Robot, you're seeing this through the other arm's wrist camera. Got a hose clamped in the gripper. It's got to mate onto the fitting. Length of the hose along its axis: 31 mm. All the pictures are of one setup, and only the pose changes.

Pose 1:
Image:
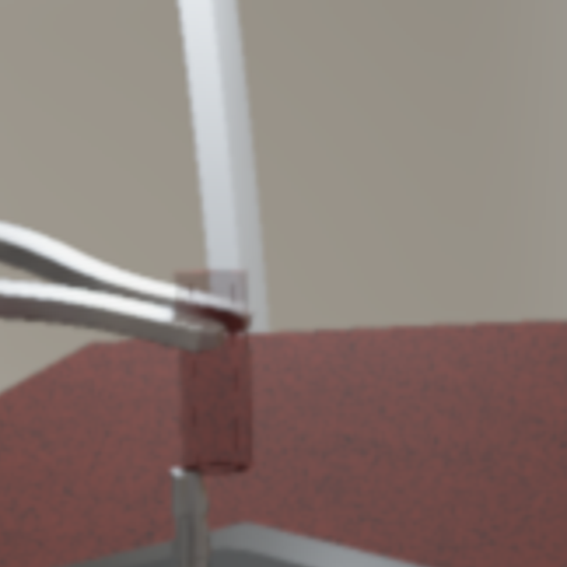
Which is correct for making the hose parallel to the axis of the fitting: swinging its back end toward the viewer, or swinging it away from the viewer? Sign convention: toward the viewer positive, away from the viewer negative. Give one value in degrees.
2
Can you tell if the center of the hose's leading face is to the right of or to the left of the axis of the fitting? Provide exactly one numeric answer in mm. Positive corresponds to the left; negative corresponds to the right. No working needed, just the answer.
-4.9
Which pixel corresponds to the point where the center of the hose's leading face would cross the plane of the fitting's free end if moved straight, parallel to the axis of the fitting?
(217, 470)

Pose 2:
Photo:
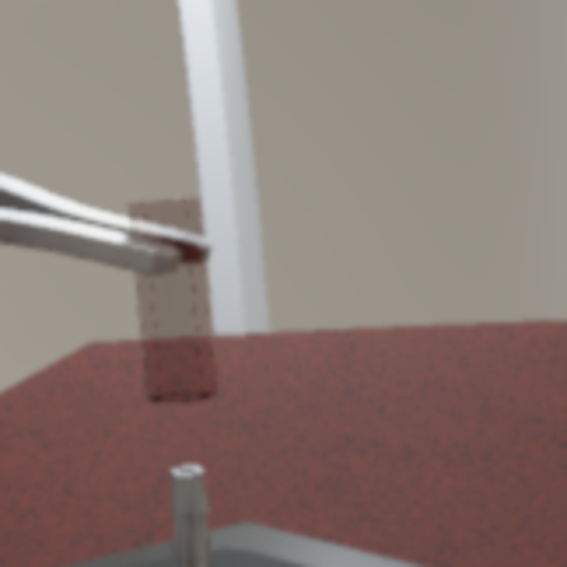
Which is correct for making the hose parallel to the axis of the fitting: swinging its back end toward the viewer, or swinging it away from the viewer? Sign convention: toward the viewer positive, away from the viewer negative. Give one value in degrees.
0
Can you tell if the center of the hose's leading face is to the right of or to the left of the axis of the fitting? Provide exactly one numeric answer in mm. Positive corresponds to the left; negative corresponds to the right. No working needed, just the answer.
0.0
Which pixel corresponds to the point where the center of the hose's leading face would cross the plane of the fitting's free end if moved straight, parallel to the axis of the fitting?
(187, 470)

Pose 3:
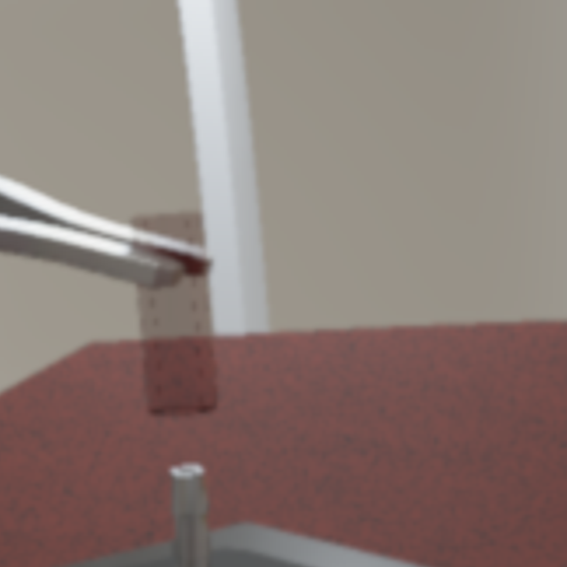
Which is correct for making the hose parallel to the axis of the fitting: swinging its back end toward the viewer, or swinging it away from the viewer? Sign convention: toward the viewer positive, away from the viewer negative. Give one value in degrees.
1
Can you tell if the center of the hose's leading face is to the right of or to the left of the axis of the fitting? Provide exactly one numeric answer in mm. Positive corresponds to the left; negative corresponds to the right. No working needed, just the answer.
0.1
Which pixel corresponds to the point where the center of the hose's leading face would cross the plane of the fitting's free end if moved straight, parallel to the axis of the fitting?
(186, 470)

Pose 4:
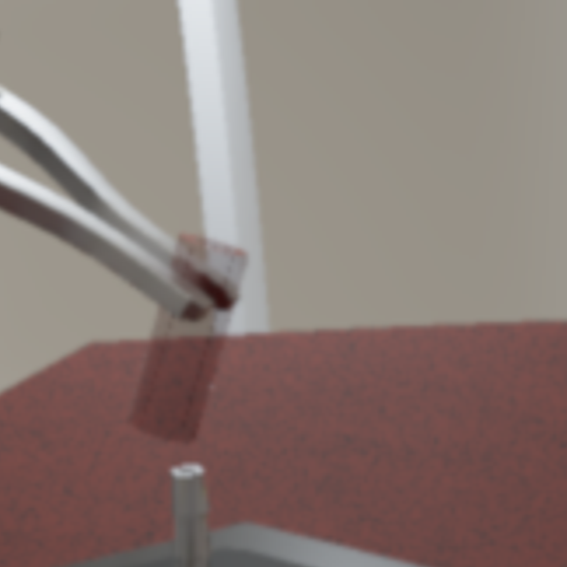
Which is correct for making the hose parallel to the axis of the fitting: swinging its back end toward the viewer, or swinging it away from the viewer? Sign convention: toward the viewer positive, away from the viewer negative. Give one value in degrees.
-6
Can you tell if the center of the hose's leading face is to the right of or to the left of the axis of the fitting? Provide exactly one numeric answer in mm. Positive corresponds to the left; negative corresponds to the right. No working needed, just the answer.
3.8
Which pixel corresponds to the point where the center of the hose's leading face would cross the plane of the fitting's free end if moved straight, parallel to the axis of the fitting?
(163, 469)

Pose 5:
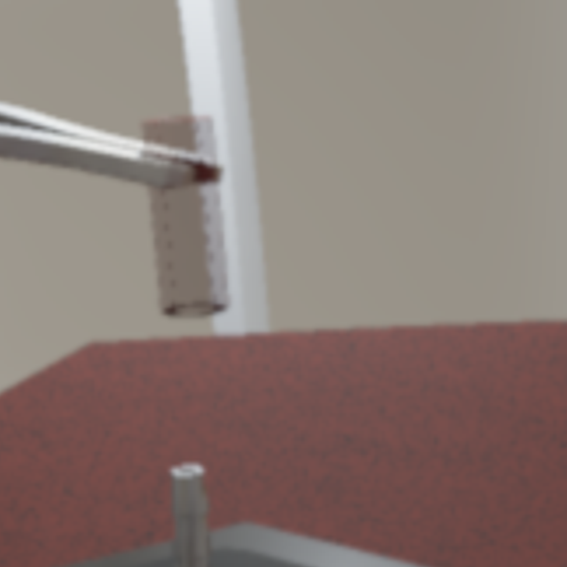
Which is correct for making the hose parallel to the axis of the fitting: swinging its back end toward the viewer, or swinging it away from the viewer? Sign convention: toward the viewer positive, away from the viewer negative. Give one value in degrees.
-7
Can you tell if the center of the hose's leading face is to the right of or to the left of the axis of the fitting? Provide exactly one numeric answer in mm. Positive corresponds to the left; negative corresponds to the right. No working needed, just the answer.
-3.3
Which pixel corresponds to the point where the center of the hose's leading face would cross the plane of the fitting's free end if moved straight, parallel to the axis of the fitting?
(206, 459)

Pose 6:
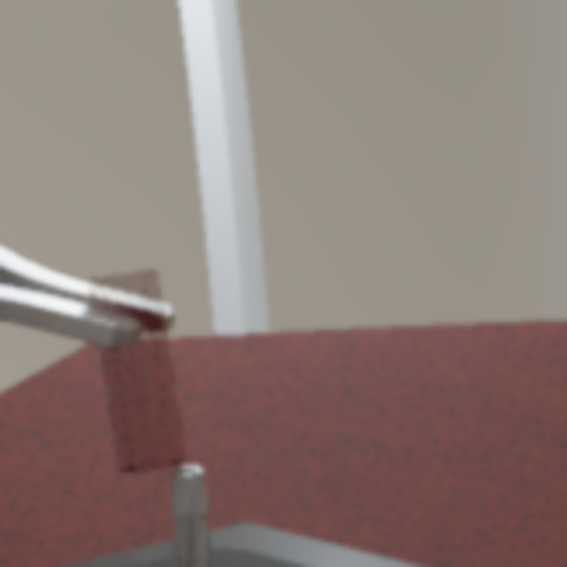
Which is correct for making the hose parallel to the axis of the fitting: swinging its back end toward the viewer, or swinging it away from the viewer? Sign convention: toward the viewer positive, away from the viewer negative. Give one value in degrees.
5
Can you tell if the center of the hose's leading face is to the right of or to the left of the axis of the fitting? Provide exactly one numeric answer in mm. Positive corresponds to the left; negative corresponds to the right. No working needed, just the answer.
5.5
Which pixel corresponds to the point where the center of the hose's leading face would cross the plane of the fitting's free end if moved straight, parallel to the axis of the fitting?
(153, 470)
